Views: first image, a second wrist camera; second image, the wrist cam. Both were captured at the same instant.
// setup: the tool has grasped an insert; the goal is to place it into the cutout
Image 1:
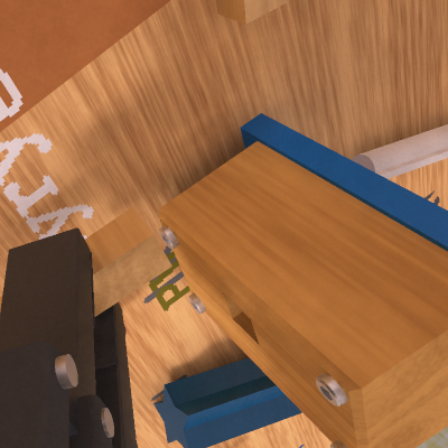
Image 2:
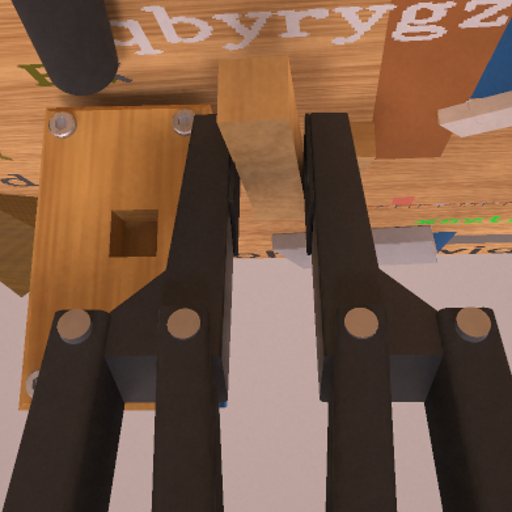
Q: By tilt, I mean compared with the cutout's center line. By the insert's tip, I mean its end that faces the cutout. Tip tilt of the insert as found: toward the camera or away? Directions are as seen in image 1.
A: As found, the tip is tilted 7° toward the camera.
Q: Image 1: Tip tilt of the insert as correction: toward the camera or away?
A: As correction, the tip should be tilted 7° away from the camera.
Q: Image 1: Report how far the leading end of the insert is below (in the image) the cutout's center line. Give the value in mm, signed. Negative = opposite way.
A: -27
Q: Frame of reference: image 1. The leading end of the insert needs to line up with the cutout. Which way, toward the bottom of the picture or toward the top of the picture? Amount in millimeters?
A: 27 mm down
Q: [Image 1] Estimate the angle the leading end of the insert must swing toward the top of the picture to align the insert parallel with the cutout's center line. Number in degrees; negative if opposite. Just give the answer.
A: 2
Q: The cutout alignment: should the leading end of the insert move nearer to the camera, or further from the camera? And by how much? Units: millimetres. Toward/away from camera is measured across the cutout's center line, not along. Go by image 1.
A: 23 mm further
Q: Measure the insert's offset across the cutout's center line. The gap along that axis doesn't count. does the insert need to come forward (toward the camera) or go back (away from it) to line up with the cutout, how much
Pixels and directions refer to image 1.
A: back, 23 mm
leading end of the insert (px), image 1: (152, 236)
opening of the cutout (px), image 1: (241, 319)
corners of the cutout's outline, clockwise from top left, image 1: (222, 293), (250, 319), (259, 345), (232, 318)
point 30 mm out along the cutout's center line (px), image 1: (140, 387)
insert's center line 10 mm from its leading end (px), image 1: (113, 262)
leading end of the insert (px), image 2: (282, 195)
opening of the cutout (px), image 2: (133, 233)
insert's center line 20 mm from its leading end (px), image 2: (272, 159)
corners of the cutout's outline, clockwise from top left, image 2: (111, 210), (158, 209), (156, 256), (108, 257)
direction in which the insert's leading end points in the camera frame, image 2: [0.13, 0.38, 0.92]
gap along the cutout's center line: 10 mm
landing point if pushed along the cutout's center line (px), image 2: (283, 206)
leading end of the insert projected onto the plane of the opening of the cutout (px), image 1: (191, 209)
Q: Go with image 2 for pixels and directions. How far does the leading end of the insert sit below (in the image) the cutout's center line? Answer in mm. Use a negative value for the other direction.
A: -6
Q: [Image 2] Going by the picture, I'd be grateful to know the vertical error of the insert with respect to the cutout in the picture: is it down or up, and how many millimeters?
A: Up, 6 mm
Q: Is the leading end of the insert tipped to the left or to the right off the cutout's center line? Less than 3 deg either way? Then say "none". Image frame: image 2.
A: right
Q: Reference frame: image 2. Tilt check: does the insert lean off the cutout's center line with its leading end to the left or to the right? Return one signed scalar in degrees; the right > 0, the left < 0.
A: 4
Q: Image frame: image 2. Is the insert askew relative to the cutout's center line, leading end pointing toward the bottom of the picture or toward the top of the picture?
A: down
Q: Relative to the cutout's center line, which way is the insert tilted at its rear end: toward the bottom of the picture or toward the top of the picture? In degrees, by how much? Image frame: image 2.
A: 6 deg up
